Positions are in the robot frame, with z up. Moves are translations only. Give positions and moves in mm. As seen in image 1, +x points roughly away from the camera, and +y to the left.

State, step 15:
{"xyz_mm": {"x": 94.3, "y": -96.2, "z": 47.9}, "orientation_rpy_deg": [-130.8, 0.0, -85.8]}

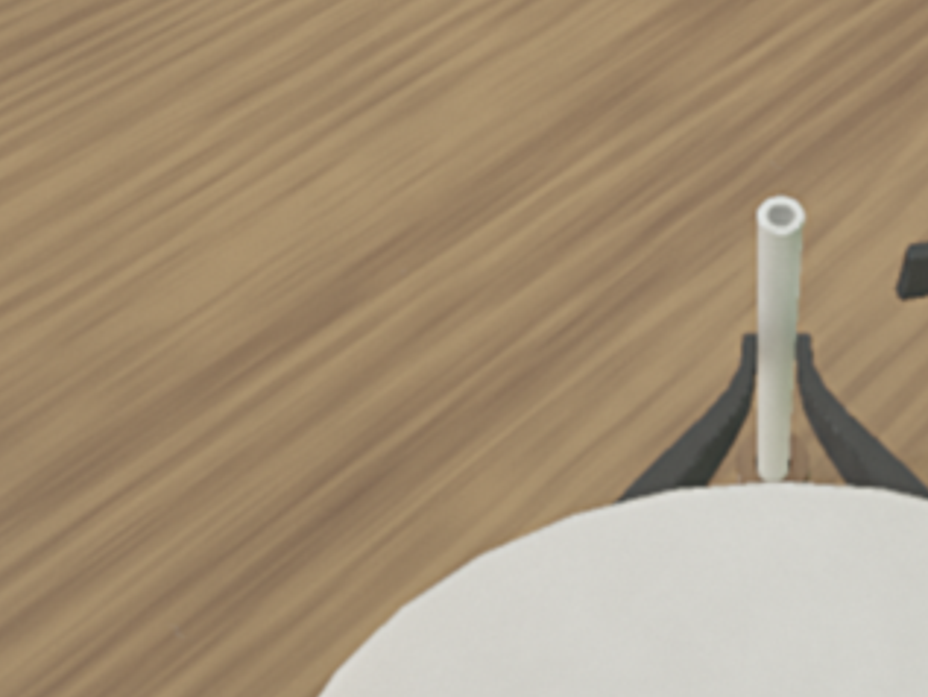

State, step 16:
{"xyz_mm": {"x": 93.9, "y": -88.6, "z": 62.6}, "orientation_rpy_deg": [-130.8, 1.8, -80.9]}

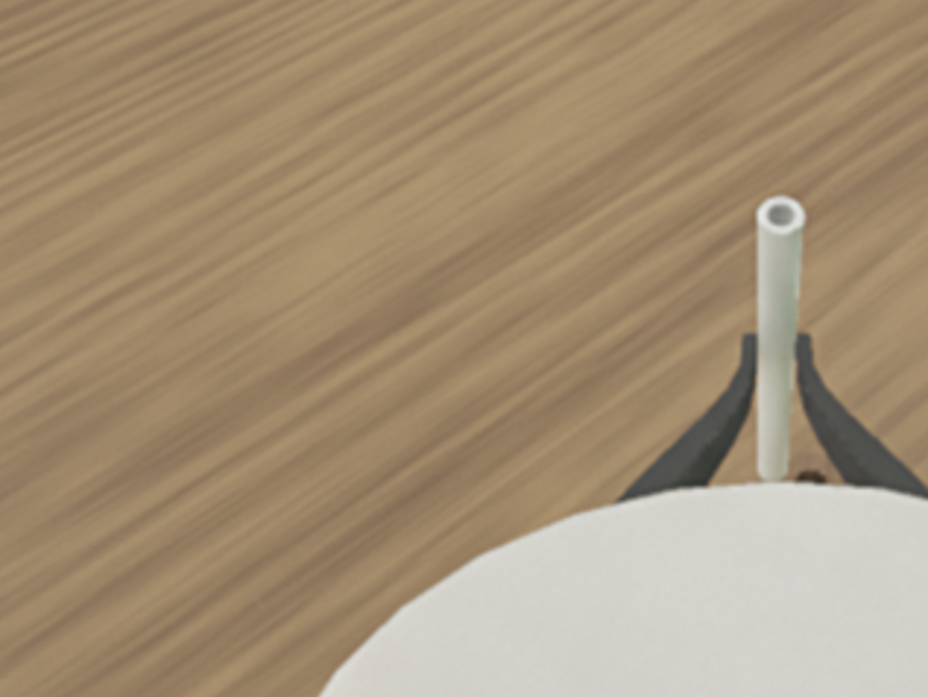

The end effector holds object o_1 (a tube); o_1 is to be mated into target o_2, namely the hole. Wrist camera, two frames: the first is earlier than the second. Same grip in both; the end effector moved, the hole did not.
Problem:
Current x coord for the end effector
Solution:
93.9 mm
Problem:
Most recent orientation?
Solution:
[-130.8, 1.8, -80.9]
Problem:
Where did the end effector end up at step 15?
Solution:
{"x": 94.3, "y": -96.2, "z": 47.9}
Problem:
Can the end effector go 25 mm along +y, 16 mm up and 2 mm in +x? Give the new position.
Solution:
{"x": 95.9, "y": -63.6, "z": 78.6}
